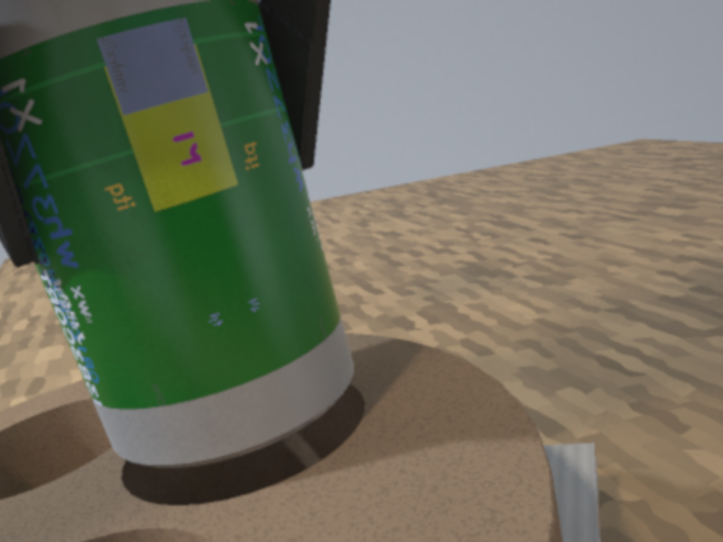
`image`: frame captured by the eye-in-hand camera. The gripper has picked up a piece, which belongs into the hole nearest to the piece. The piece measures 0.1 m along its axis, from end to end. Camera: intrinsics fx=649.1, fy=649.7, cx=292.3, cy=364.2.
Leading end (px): (235, 403)
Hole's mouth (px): (242, 431)
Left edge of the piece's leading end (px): (122, 442)
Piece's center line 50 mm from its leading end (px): (165, 200)
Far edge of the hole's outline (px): (229, 390)
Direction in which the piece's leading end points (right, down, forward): [0.27, 0.90, 0.34]
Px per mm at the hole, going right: 4.1
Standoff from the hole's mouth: 7.6 mm
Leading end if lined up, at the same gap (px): (233, 404)
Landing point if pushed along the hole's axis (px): (244, 430)
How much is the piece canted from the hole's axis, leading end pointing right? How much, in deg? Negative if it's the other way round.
0
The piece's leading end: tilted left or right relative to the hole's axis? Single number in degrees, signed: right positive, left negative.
0
